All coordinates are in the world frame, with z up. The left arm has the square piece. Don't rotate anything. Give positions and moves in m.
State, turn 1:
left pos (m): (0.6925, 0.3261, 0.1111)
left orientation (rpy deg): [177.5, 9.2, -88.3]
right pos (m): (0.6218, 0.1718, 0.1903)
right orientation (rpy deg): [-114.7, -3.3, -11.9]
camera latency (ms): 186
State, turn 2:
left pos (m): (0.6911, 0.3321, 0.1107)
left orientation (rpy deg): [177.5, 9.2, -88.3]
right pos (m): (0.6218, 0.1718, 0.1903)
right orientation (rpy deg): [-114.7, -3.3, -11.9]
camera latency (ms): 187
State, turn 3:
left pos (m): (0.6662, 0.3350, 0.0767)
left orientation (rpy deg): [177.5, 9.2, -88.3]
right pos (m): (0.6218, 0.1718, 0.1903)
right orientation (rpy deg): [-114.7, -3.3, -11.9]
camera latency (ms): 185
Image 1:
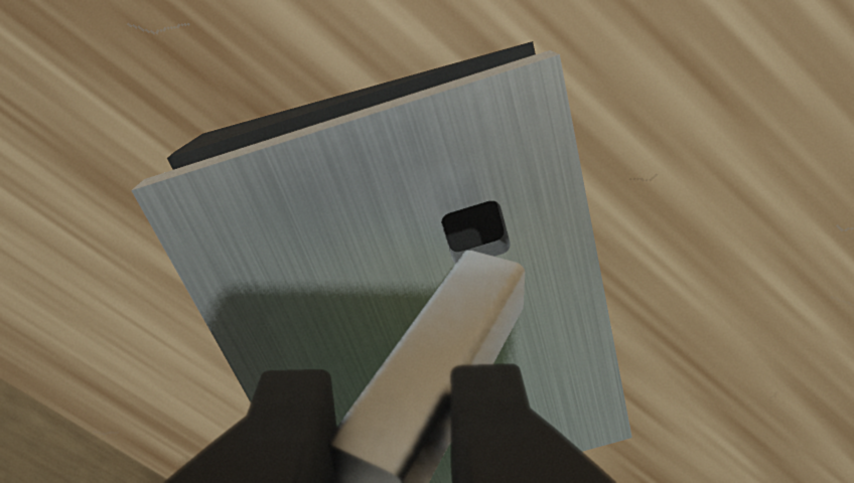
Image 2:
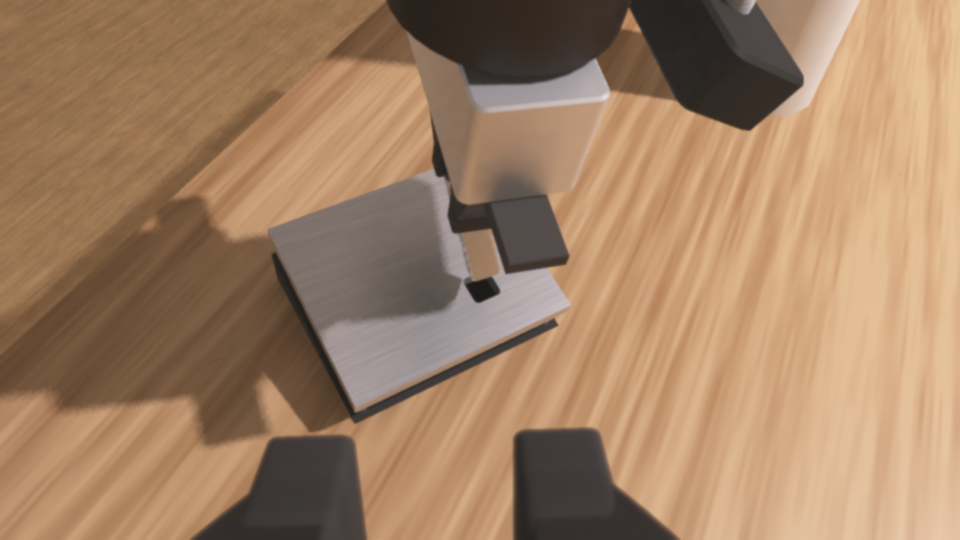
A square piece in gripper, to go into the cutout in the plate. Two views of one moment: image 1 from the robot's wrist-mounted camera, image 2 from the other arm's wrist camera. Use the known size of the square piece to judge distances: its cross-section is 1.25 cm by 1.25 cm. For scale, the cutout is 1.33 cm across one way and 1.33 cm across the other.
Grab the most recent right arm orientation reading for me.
[-114.7, -3.3, -11.9]
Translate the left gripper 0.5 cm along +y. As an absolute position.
(0.6662, 0.3400, 0.0767)
